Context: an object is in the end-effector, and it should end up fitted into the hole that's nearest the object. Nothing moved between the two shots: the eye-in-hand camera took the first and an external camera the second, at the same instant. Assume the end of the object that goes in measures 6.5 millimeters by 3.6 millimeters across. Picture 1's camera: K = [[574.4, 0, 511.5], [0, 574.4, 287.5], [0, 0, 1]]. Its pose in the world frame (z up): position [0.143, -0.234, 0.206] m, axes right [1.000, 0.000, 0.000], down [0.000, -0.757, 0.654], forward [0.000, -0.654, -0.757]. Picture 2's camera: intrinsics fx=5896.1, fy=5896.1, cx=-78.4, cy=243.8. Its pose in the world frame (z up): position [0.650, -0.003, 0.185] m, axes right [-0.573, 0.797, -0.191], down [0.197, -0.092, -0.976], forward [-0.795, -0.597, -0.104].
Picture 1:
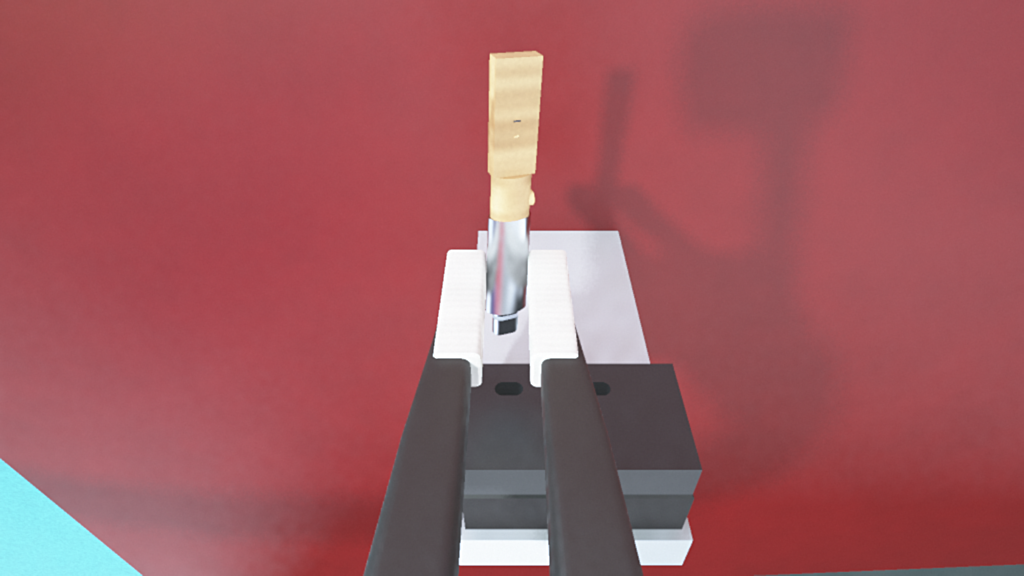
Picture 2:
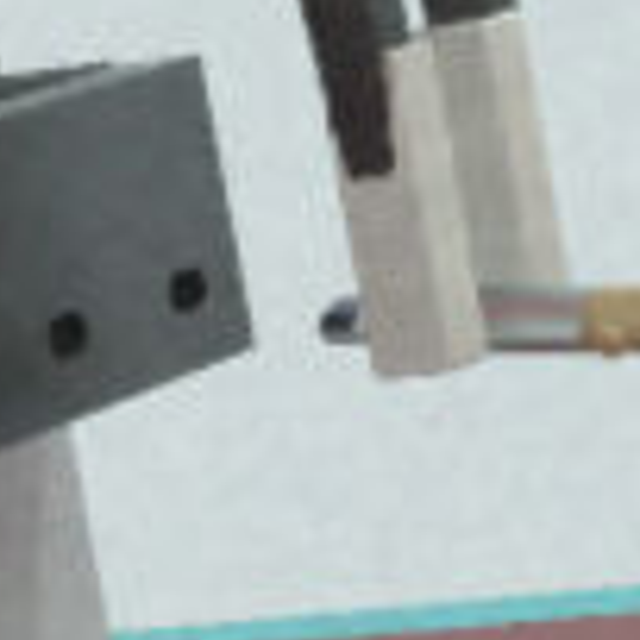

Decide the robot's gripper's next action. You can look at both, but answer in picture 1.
Tilt the object's tail end 2° to the left and 5° toward the viewer, pivoting on its tip. Twist it 21° clockwise, as seen from its tail end. Move the object 0.9 mm to the right and 4.9 mm toward the viewer. Then push it straight in.
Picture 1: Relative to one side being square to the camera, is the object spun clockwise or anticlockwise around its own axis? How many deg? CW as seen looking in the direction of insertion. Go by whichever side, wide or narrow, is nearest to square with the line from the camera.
anticlockwise, 22°
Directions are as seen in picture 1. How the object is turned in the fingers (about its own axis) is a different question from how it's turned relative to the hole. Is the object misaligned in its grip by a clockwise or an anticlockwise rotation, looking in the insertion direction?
Anticlockwise
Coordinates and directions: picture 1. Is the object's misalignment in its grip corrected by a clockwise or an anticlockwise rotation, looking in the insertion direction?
Clockwise
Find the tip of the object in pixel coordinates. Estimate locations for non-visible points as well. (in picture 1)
[504, 329]
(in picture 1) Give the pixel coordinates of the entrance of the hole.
[508, 388]
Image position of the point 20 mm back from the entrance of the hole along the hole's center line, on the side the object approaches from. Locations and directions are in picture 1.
[508, 334]
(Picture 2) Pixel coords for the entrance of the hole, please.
[187, 289]
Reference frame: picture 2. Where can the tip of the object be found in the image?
[333, 319]
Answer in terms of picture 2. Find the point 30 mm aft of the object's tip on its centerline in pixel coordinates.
[581, 320]
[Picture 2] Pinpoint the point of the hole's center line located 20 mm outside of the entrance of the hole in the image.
[347, 272]
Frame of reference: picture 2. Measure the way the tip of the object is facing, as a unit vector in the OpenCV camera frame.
[-0.79, 0.01, 0.62]
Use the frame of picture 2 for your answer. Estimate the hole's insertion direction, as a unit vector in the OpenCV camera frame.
[-0.80, 0.09, 0.60]
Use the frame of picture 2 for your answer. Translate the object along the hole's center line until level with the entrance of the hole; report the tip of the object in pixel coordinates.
[200, 333]
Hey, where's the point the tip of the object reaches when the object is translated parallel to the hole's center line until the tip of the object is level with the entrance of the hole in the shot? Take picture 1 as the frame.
[505, 374]
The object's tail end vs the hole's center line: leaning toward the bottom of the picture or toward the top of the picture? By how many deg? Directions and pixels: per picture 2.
down, 5°
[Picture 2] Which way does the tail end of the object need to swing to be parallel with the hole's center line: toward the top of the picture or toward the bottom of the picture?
up
